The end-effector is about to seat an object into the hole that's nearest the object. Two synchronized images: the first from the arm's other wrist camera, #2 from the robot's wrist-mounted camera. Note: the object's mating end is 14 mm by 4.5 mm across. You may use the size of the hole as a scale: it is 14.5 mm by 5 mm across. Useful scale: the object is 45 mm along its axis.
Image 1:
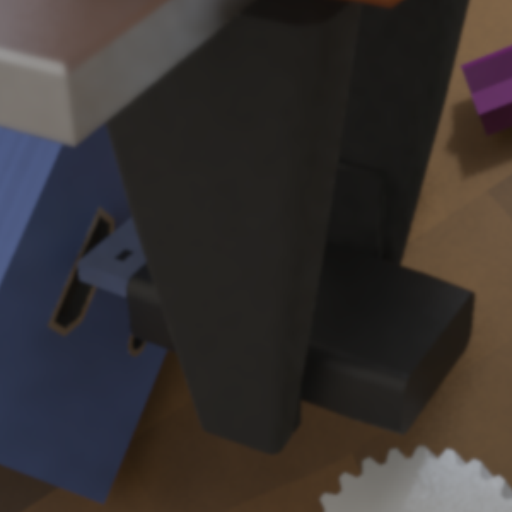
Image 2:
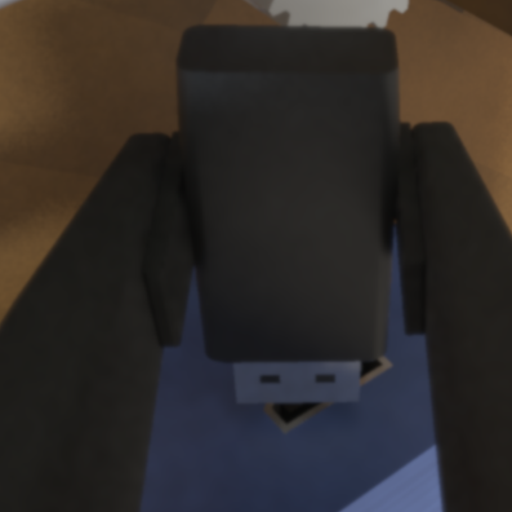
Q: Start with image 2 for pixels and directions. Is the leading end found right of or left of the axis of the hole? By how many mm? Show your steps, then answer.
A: Leading end at x=298, y=388, hole at x=324, y=381
Gap along the axis ≈ 2.5 mm
Pushed straight in, it lands at x=299, y=402
Its miss has a component of 25.5 px left
Scale that way ≈ 8.37 px/mm
Offset = 25.5 / 8.37 = 3.0 mm
Answer: 3.0 mm left
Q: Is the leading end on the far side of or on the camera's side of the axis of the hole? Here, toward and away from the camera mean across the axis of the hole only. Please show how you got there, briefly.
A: Image 2: leading end at x=298, y=388, hole at x=324, y=381
Image 1: leading end at x=112, y=247, hole at x=85, y=274
Let g be the gap along the axis, d the offset away from image 2's camera, and s the offset to the right in image 2
s ≈ -3.0 mm
In image 2 it looks -0.7 mm out along the axis: 0.64 g + 0.77 d + 0.02 s = -0.7
In image 1 it looks -4.2 mm across the axis (down is positive): 0.69 d + 0.72 s = -4.2
Solving: g = 2.6 mm, d = -3.0 mm
Answer: camera's side
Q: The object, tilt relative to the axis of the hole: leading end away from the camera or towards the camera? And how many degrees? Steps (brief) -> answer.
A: Leading end at x=298, y=388
30 mm back along its center line: x=293, y=182
If it were straight, that would be at x=282, y=188
The difference has a component of 4.9 px away from the camera
At about 6.42 px/mm, that's 4.9 / 6.42 = 0.8 mm
Its rear end leans asin(0.8 / 30) = 2° that way, so its leading end points towards the camera
Answer: 2° towards
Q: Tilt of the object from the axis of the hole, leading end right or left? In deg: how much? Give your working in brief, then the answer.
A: Leading end at x=298, y=388
30 mm back along its center line: x=293, y=182
If it were straight, that would be at x=282, y=188
The difference has a component of 11.2 px right
At about 10.39 px/mm, that's 11.2 / 10.39 = 1.1 mm
Its rear end leans asin(1.1 / 30) = 2° that way, so its leading end points left
Answer: 2° left
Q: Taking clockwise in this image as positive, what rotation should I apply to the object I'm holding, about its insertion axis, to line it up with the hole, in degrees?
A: -37°
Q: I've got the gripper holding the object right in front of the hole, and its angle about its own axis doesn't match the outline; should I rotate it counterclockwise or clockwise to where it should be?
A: Rotate it 37° counterclockwise.
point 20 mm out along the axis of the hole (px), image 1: x=223, y=316
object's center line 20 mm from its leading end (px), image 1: x=249, y=295
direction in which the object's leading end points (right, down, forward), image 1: [-0.87, -0.30, 0.39]
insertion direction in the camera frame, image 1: [-0.89, -0.26, 0.38]
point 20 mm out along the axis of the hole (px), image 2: x=317, y=260
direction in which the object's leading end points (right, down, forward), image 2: [-0.05, 0.78, 0.63]
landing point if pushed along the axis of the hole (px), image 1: x=95, y=242
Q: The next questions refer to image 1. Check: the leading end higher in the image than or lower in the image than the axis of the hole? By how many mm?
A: 4.2 mm higher
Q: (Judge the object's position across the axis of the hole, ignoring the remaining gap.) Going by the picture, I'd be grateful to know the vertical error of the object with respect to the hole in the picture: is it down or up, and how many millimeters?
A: Up, 4.2 mm
